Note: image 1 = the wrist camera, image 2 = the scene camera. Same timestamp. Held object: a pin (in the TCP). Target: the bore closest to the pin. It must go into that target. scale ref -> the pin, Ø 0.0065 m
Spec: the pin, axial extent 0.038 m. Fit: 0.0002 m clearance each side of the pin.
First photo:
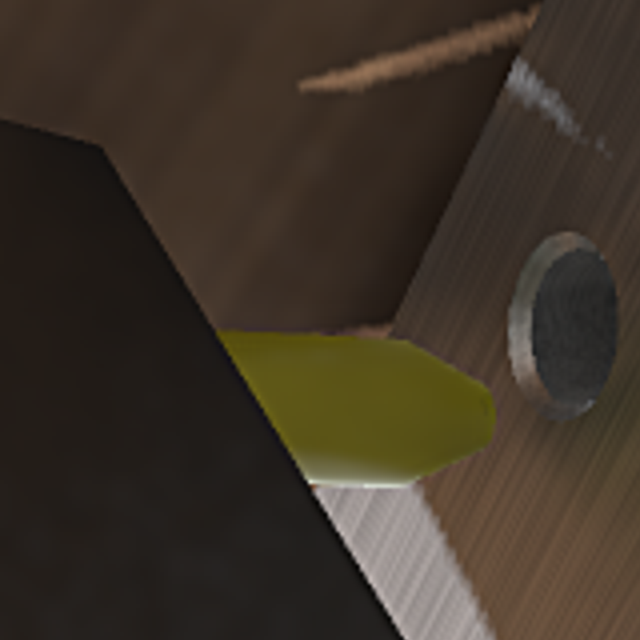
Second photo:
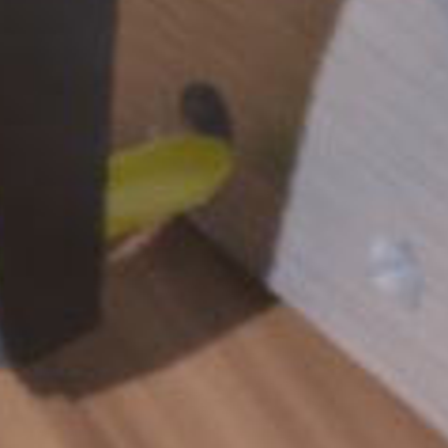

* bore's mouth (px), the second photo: (205, 122)
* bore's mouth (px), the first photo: (562, 326)
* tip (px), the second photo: (223, 155)
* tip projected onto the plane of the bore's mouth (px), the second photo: (239, 150)
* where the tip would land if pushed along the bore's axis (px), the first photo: (514, 419)
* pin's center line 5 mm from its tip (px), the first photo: (374, 412)
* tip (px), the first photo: (477, 417)
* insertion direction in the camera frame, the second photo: [0.84, -0.29, 0.47]
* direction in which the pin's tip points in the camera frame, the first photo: [0.96, 0.06, 0.26]

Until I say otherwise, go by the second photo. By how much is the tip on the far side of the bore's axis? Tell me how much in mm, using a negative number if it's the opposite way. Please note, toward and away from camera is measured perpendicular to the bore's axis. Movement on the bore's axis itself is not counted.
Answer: -4.1

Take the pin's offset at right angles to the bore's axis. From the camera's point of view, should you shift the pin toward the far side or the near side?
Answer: The far side
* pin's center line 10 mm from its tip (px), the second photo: (134, 188)
